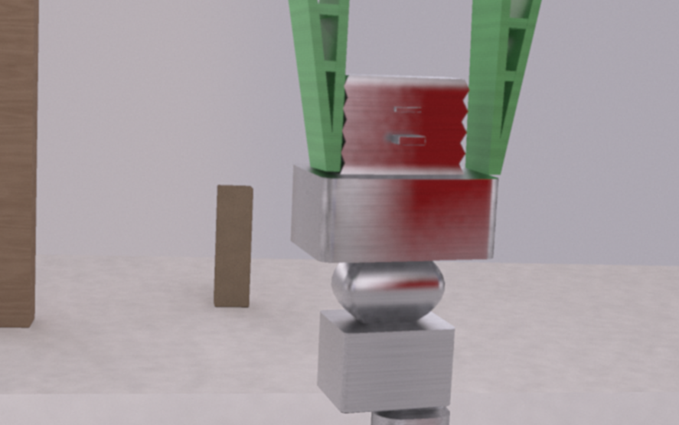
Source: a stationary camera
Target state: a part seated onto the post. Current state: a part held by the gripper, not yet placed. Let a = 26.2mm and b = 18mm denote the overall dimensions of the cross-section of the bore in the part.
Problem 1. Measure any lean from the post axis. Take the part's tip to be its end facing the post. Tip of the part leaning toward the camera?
No

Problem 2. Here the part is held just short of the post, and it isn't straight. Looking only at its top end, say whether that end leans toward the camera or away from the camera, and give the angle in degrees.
Toward the camera, 3°

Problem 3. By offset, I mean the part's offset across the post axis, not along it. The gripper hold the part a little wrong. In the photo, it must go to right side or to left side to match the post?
Right side

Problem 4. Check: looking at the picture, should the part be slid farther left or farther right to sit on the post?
Farther right

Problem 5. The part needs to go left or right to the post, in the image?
Right
